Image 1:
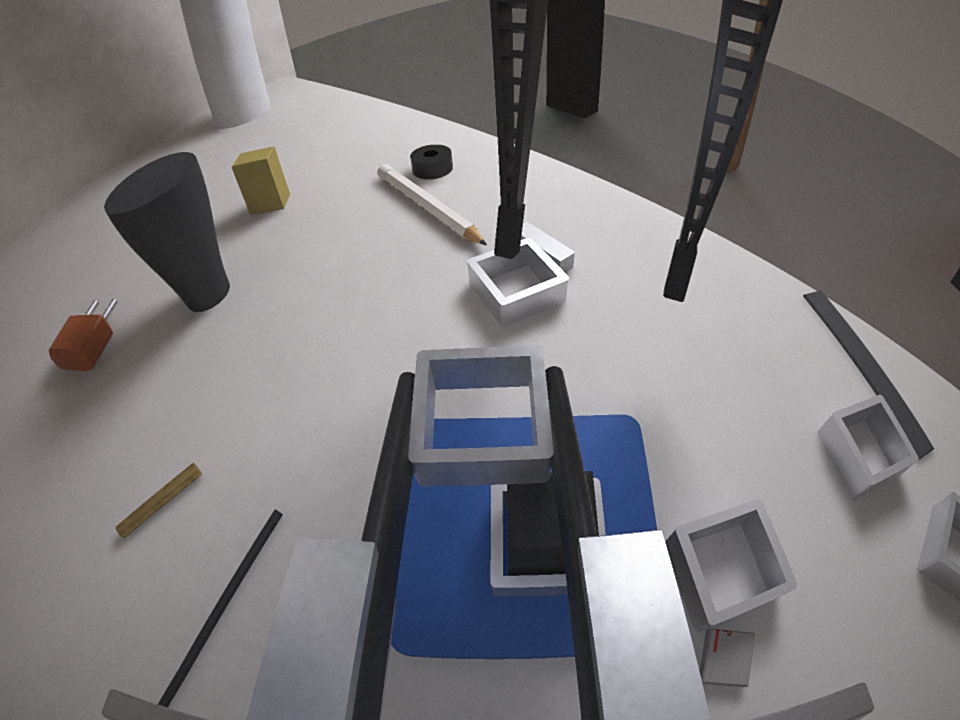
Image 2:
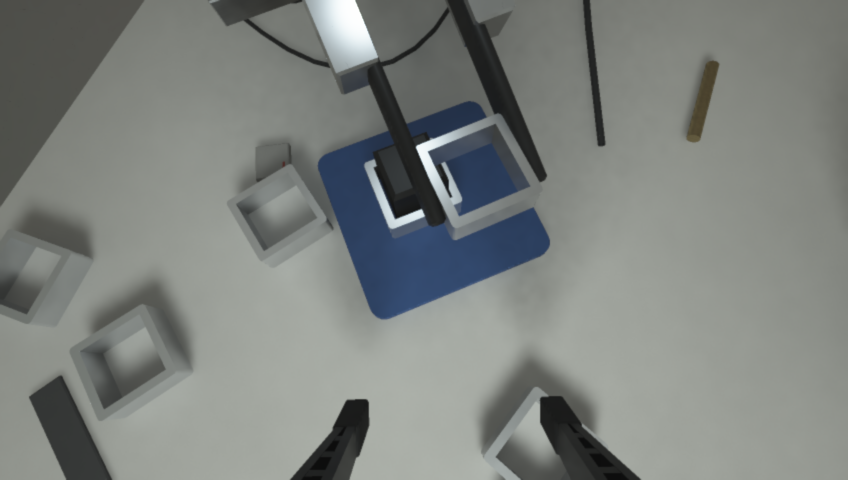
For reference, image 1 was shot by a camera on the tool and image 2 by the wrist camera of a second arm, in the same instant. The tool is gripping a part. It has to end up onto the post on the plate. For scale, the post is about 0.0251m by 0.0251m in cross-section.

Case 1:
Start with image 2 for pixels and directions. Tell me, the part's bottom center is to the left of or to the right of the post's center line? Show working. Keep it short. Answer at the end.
Bottom at x=475, y=184, post at x=410, y=163
Gap along the axis ≈ 7.6 mm
Pushed straight on, it lands at x=473, y=192
Its miss has a component of 63.9 px to the right
Scale that way ≈ 2.41 px/mm
Offset = 63.9 / 2.41 = 26.5 mm
=> Right
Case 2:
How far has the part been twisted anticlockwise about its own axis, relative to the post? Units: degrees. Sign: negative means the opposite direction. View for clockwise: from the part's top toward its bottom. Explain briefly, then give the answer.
Across its bottom, its midline runs from x=433, y=202 to x=515, y=168
Matched to the post, that would run from x=433, y=201 to x=515, y=168
So it's rolled about 1° anticlockwise
=> 1
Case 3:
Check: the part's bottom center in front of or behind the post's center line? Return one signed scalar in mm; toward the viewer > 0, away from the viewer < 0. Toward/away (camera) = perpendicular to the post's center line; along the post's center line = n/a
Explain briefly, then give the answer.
Image 2: bottom at x=475, y=184, post at x=410, y=163
Image 1: bottom at x=482, y=428, post at x=552, y=510
Let g be the gap along the axis, d the offset away from image 2's camera, and s the offset to the right in image 2
s ≈ 26.5 mm
In image 2 it looks -11.4 mm out along the axis: 0.45 g + 0.88 d - 0.14 s = -11.4
In image 1 it looks 18.5 mm out along the axis: 0.37 g - 0.92 d + 0.15 s = 18.5
Solving: g = 7.7 mm, d = -12.7 mm
=> 12.7
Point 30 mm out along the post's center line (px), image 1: x=562, y=461
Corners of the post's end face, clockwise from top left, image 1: x=513, y=476, x=587, y=474, x=593, y=544, x=515, y=547
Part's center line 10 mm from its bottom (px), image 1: x=480, y=409
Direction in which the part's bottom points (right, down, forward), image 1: [0.05, 0.62, 0.78]
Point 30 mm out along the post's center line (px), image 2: x=405, y=126
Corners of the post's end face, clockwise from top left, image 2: x=377, y=152, x=423, y=134, x=442, y=176, x=395, y=194
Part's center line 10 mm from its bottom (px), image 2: x=477, y=174
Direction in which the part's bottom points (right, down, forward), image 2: [0.03, 0.30, 0.95]
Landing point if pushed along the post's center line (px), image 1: x=483, y=441
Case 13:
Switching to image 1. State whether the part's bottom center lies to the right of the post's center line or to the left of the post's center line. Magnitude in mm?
Left, 20.2 mm
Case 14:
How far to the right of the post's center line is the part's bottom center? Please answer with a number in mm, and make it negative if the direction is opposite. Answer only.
-20.2
